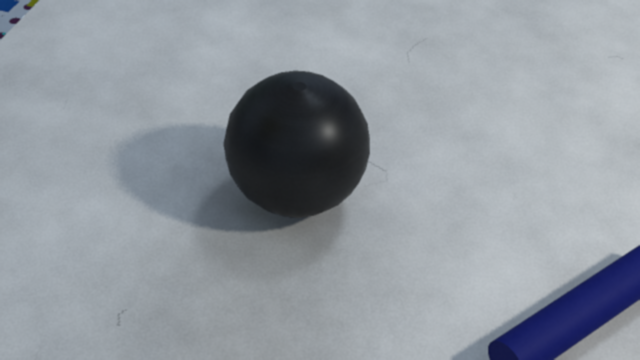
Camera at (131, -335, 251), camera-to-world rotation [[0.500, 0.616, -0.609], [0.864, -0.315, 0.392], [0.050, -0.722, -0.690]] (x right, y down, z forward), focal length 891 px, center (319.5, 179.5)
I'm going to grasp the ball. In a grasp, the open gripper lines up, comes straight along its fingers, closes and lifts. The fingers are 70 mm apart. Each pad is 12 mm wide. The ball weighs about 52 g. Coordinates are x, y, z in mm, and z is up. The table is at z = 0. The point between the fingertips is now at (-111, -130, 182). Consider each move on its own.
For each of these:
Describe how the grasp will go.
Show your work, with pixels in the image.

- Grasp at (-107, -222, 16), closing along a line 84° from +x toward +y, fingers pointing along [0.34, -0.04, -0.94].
Open fingertips: (148, 170) and (316, 128)
Their height above the table: 16 mm
Way in: a finger hits the ball at (318, 85).
Answer: A finger hits the ball on the way in.

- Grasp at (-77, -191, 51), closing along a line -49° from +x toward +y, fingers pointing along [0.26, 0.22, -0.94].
Open fingertips: (317, 160) and (376, 47)
Their height above the table: 51 mm
Way in: clear.
The fingers overlap it by 4 mm from their tips.
They meet a corner or a slope.
That's too steep for friction to hold.
Answer: It slips out as the fingers close.
